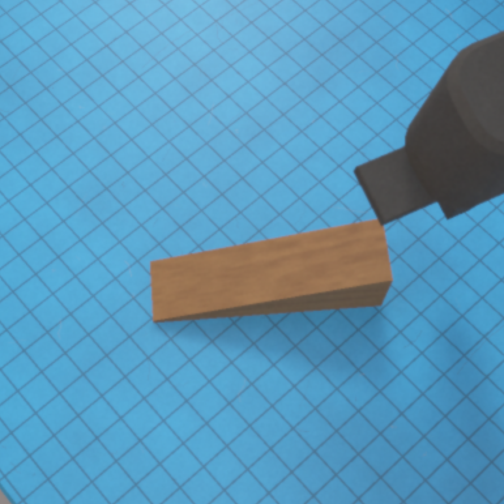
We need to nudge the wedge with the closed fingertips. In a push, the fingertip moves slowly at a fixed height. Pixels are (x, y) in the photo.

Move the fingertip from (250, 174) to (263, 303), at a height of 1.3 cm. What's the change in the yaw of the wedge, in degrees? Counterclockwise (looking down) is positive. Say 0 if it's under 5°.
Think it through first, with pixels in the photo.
In the photo, it goes mostly down.
The center of mass is at (297, 273).
The push's line passes left of the center of mass.
Pushing down, left of the center of mass, turns it counterclockwise.
Answer: 40
